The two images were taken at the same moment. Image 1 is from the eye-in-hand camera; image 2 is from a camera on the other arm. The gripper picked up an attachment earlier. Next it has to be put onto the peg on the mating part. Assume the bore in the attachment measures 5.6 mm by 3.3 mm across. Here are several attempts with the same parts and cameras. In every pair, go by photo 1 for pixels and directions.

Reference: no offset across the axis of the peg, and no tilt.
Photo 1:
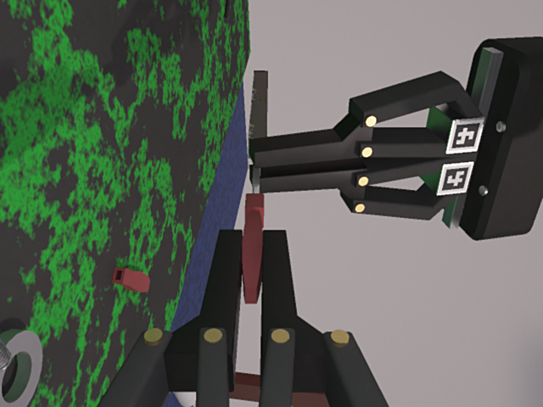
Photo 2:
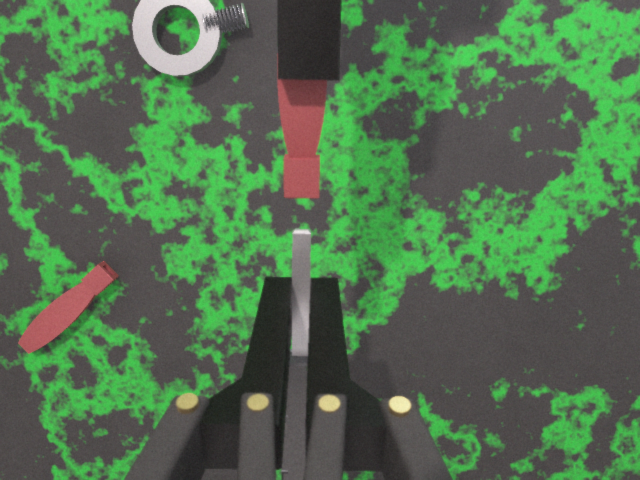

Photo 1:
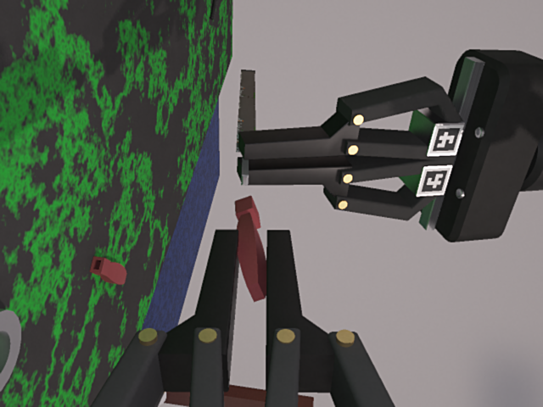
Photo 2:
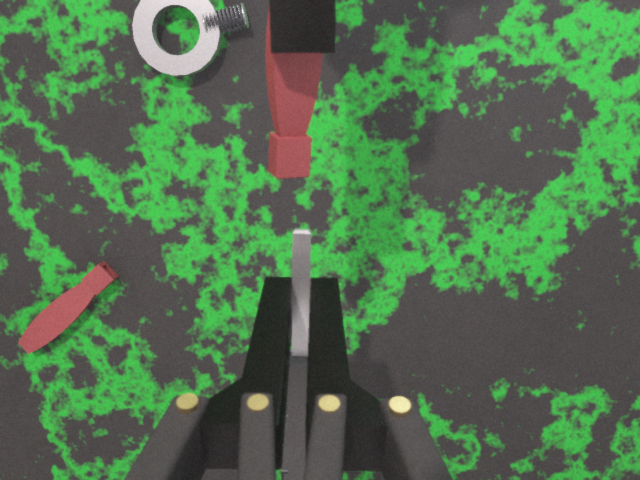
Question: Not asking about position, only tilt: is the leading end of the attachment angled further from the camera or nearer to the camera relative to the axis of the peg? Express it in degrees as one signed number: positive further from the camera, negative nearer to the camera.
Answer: 2

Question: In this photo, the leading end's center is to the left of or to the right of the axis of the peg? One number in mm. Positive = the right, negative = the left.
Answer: 1.1

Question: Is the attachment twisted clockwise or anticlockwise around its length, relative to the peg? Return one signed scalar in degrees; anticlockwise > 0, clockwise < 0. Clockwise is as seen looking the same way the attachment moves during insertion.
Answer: 23

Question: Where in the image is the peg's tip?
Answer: [244, 180]

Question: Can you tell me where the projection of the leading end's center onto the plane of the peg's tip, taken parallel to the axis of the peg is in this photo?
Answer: [247, 188]

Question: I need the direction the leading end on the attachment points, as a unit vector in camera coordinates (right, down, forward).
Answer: [-0.10, -0.48, 0.87]

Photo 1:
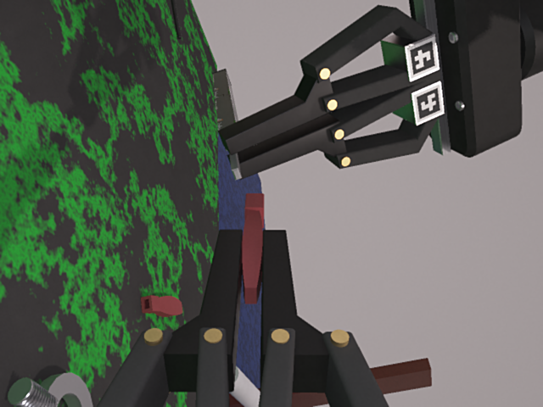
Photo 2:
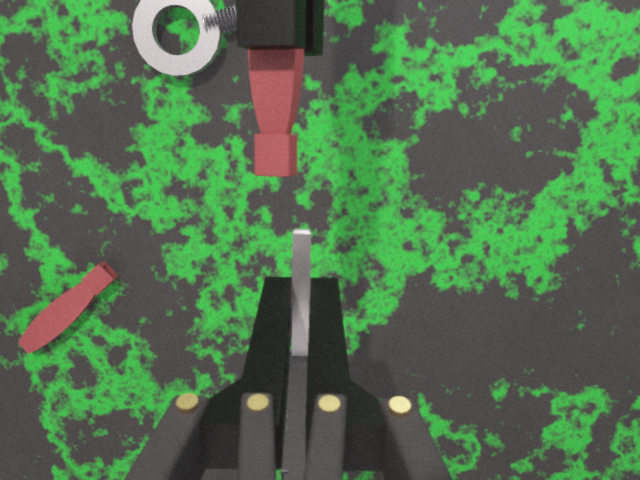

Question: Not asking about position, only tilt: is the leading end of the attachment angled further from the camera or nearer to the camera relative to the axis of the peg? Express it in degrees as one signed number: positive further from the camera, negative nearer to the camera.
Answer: -1

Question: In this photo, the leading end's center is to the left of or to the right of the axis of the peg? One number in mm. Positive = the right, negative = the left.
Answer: 5.4

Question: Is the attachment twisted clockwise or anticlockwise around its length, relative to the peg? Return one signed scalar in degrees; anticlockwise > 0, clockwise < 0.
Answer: -17

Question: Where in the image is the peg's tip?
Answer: [236, 174]

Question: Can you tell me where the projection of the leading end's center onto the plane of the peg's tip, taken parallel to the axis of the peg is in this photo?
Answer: [251, 184]

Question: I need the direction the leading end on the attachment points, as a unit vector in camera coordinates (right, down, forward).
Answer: [0.00, -0.53, 0.85]
